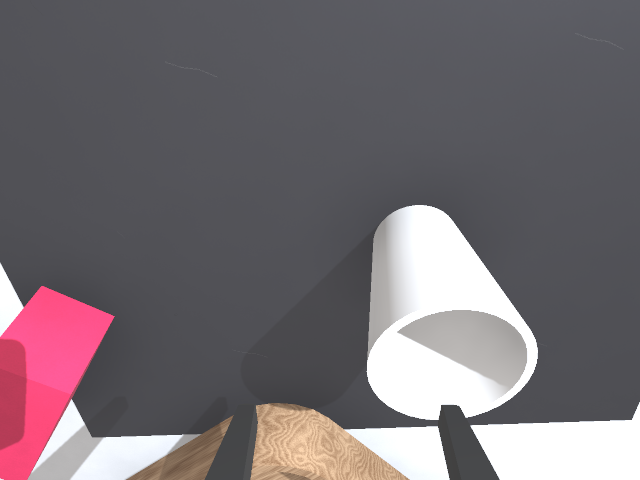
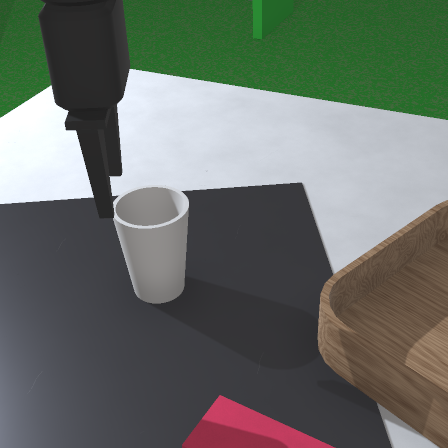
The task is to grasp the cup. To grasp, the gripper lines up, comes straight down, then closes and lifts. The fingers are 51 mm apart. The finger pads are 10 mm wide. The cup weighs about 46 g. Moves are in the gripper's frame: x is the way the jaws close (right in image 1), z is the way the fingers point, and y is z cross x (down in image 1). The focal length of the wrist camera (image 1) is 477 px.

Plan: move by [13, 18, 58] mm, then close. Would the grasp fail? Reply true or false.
false
